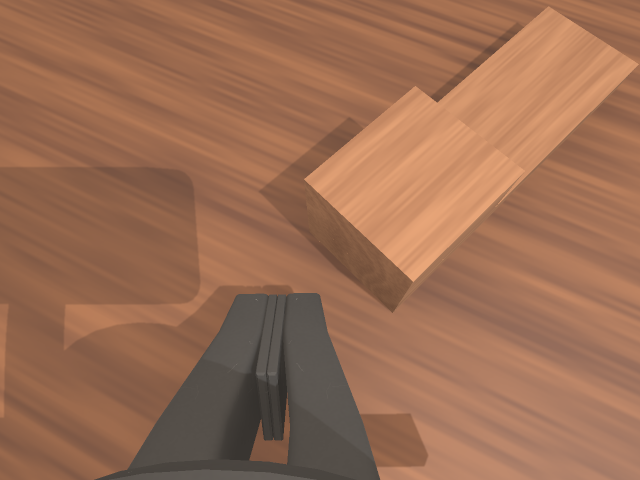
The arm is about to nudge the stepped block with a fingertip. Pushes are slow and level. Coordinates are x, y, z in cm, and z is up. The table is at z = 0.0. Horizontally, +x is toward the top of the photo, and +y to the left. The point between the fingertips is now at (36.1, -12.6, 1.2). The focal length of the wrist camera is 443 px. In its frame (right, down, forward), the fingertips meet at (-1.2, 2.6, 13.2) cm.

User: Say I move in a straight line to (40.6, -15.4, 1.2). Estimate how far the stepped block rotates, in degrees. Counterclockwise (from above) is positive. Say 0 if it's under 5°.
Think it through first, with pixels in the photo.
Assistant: The push goes from (280, 325) to (368, 191).
In the photo, it goes mostly up.
The center of mass is at (454, 162).
The push's line passes left of the center of mass.
Pushing up, left of the center of mass, turns it clockwise.
Answer: -9

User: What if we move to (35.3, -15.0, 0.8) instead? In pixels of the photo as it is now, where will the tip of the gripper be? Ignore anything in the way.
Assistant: (361, 355)

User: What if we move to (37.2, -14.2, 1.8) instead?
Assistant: (335, 284)
